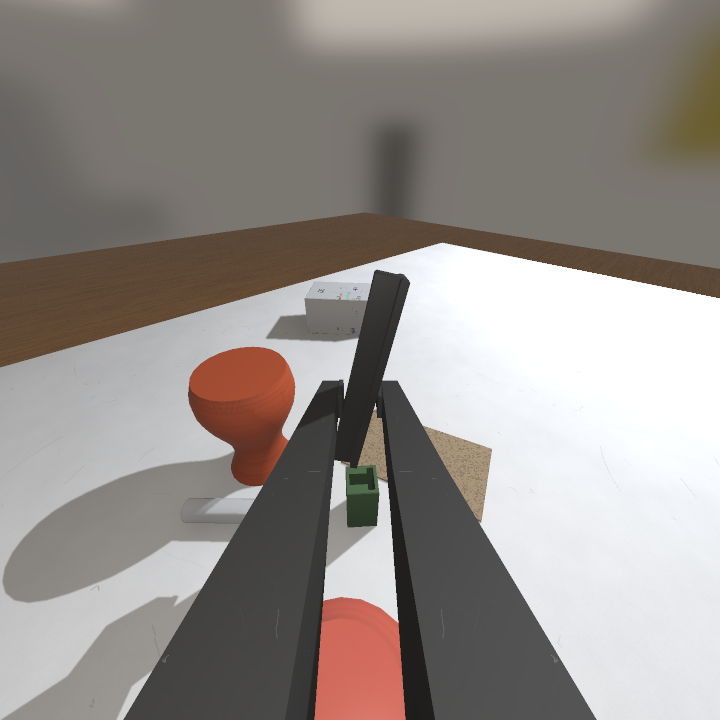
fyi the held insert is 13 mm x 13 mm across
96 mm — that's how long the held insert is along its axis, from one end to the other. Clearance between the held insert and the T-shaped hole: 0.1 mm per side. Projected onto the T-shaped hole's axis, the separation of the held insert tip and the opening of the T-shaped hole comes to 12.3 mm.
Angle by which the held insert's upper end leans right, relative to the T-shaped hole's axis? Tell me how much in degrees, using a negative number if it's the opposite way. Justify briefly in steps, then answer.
Lower end at (344, 458)
50 mm back along its center line: (365, 376)
If it were straight, that would be at (341, 383)
The difference has a component of 24.2 px right
At about 2.29 px/mm, that's 24.2 / 2.29 = 10.6 mm
Its upper end leans asin(10.6 / 50) = 12° that way, so its lower end points left
Answer: 12
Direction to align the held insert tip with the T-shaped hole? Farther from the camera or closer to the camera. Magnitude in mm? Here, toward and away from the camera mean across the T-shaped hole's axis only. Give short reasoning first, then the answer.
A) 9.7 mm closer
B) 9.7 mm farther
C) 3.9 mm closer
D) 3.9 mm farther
Lower end at (344, 458), T-shaped hole at (361, 478)
Gap along the axis ≈ 12.3 mm
Pushed straight in, it lands at (344, 472)
Its miss has a component of 6.4 px farther from the camera
Scale that way ≈ 1.64 px/mm
Offset = 6.4 / 1.64 = 3.9 mm
Answer: C
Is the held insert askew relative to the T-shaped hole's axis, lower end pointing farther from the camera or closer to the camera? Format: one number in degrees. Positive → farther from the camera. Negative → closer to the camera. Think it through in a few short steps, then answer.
If it were straight, the held insert would be seen about 38° from end-on
It's seen about 46° from end-on
Its upper end leans 46 - 38 = 8° farther from the camera, so its lower end points closer to the camera
Answer: -8
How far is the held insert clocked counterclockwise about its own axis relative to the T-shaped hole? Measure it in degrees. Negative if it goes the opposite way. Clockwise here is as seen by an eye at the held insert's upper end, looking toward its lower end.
-4
